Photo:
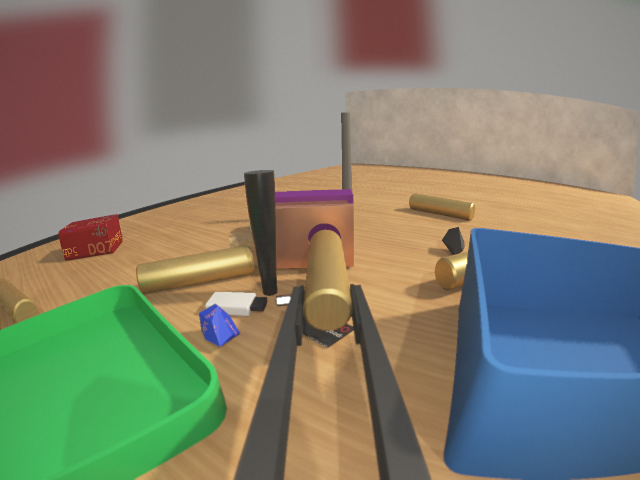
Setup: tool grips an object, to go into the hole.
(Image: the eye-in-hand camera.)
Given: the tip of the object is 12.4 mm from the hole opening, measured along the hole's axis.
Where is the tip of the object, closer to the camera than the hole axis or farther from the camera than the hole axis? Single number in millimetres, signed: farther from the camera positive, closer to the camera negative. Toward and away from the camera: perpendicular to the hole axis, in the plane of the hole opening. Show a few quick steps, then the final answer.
Leading end at (325, 244), hole at (324, 239)
Gap along the axis ≈ 12.4 mm
Pushed straight in, it lands at (325, 239)
Its miss has a component of 0.1 px closer to the camera
Scale that way ≈ 1.14 px/mm
Offset = 0.1 / 1.14 = 0.1 mm
Answer: -0.1
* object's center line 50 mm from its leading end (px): (326, 271)
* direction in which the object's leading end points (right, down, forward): [0.01, -0.33, 0.94]
